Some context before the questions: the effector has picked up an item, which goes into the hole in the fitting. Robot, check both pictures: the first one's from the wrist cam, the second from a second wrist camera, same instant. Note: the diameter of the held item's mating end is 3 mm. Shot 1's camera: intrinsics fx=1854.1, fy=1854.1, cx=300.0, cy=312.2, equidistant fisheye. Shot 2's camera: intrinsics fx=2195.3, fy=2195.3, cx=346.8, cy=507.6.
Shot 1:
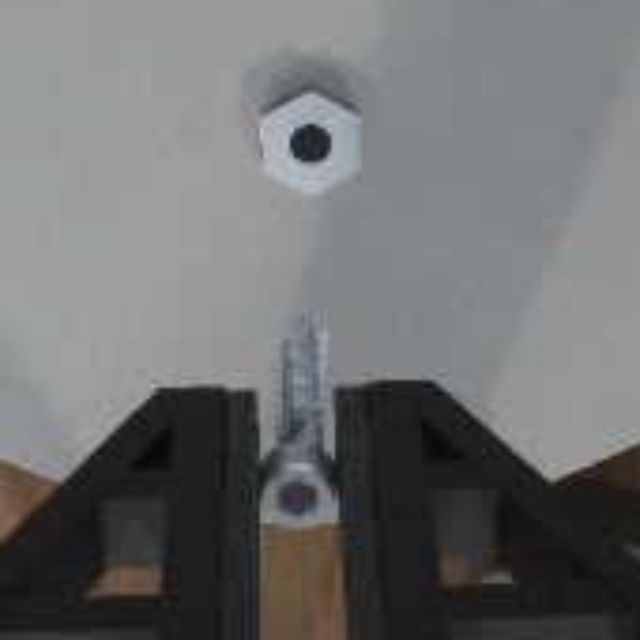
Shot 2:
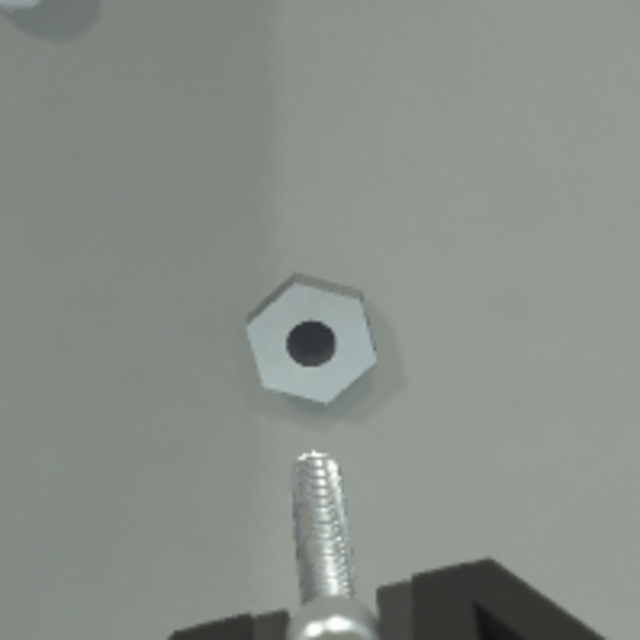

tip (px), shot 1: (305, 333)
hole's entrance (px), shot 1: (310, 144)
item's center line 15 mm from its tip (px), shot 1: (299, 450)
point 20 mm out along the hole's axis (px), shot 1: (317, 256)
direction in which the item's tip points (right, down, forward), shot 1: [0.03, -0.47, 0.88]
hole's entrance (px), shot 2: (311, 344)
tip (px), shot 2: (315, 473)
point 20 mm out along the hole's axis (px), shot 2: (312, 480)
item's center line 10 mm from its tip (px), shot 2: (324, 560)
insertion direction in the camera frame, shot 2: [-0.02, -0.47, 0.88]
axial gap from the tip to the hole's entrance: 25 mm
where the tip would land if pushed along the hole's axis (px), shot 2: (313, 298)
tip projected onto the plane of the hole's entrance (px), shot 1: (299, 180)
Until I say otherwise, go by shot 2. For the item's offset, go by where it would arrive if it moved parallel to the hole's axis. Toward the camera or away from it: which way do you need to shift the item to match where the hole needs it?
Away
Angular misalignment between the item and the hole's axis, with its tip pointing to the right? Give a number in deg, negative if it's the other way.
-3
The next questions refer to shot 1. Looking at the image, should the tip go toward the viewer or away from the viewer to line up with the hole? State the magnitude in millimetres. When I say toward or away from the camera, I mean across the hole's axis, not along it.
3 mm toward
